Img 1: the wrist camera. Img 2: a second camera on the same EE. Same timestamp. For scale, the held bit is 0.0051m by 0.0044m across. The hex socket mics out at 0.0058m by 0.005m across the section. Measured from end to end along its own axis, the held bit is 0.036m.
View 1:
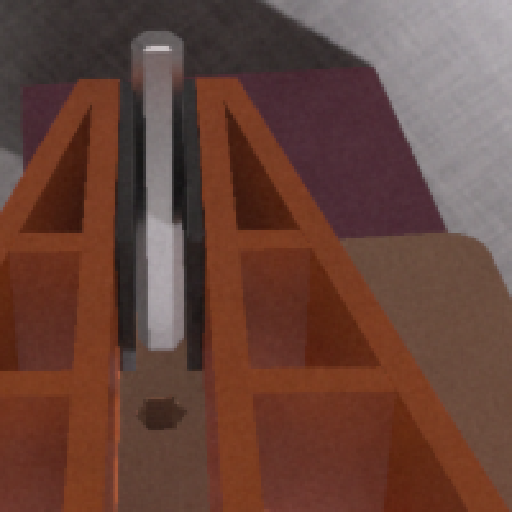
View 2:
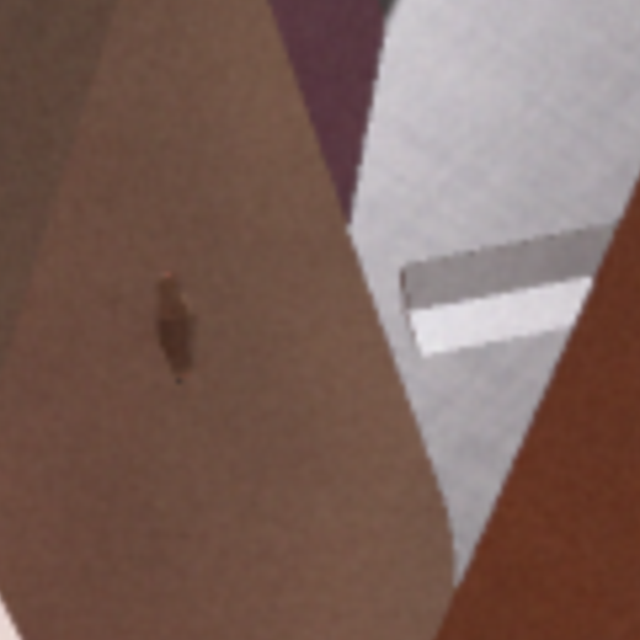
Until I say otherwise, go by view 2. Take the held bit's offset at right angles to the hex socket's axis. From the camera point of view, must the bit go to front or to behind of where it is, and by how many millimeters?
To behind, 1.0 mm

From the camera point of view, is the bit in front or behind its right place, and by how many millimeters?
In front, 1.0 mm

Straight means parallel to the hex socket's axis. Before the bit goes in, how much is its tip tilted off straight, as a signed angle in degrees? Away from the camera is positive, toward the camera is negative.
-4°

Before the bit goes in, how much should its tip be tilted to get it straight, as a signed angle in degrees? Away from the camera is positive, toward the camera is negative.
+4°

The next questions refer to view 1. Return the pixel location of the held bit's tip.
(161, 339)

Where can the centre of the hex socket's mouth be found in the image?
(160, 412)

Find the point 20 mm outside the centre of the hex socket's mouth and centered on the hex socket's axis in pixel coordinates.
(158, 274)

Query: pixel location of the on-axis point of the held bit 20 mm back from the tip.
(159, 179)

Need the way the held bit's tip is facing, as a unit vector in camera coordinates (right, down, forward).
[0.01, 0.88, 0.47]

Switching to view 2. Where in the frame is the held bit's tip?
(410, 309)

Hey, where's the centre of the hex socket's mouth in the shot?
(176, 326)

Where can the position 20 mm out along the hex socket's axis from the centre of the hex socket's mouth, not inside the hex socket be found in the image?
(569, 268)

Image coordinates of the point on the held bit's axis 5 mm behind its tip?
(510, 290)

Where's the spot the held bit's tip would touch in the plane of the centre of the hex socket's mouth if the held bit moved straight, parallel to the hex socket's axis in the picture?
(172, 345)

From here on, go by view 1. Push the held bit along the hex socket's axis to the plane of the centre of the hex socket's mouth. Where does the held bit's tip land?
(162, 421)

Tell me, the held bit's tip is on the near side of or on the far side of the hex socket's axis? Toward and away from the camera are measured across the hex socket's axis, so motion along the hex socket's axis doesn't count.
Near side

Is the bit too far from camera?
No
